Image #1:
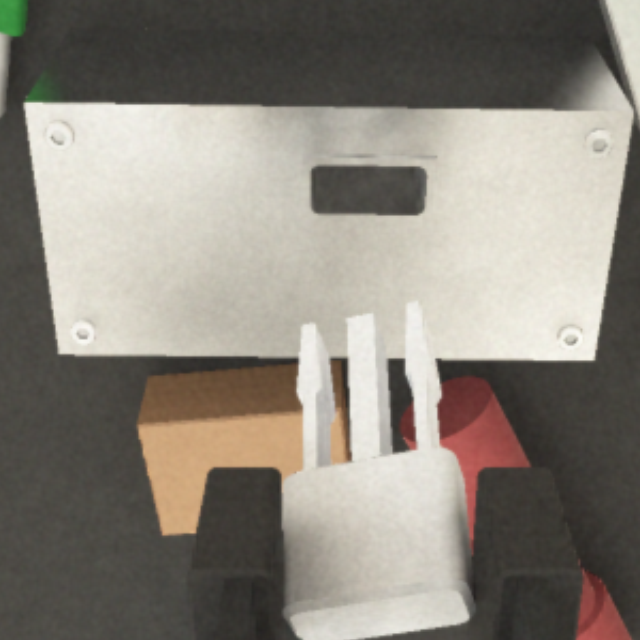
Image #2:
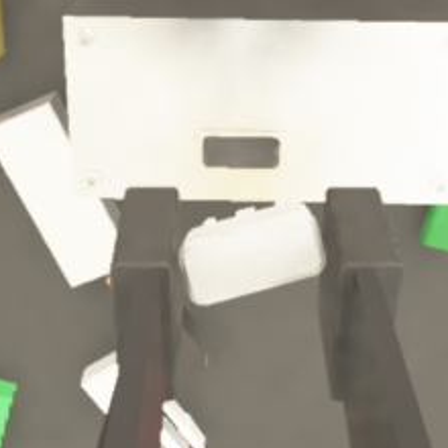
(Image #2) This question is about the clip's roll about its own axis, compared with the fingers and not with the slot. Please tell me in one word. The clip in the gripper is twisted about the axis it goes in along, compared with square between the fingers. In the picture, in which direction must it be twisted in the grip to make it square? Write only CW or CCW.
CW

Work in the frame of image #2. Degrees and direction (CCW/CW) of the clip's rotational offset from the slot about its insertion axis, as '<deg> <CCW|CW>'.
17 CCW

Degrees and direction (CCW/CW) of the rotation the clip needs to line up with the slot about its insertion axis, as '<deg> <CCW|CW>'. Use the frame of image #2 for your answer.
17 CW

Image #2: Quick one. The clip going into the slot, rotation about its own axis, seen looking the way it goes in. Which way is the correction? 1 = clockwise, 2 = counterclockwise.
1

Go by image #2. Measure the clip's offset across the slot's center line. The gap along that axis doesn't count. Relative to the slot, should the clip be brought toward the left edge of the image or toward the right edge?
It should be brought toward the left edge.

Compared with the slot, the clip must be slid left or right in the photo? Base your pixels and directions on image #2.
Left

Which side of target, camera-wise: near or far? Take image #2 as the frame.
Near.

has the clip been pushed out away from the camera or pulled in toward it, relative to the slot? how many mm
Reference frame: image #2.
pulled in toward the camera, 1.3 mm

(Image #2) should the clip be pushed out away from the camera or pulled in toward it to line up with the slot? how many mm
pushed out away from the camera, 1.3 mm

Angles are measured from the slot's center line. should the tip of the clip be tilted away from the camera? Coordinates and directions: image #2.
no

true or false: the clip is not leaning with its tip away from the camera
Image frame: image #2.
false

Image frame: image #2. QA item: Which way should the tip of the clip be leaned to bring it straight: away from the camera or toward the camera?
The tip should be leaned 19° toward the camera.
